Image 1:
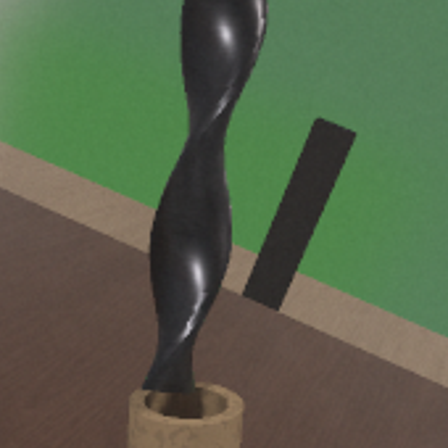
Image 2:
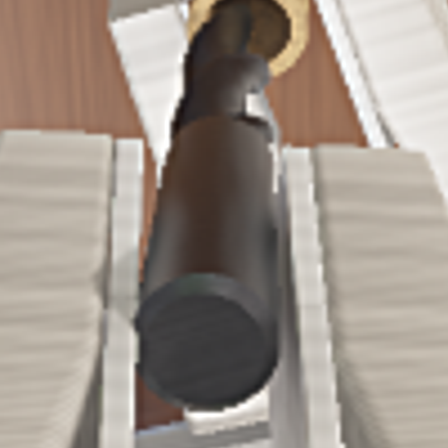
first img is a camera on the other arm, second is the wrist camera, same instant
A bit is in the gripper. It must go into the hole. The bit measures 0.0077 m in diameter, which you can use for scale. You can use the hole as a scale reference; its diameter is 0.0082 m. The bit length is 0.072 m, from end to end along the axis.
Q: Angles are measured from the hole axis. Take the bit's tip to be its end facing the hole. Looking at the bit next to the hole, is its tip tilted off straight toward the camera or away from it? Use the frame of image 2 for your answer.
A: Its tip is tilted off away from the camera.

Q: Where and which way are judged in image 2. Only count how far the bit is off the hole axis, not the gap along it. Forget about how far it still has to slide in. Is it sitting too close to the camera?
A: No

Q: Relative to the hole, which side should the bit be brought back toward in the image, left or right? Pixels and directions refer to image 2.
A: Right
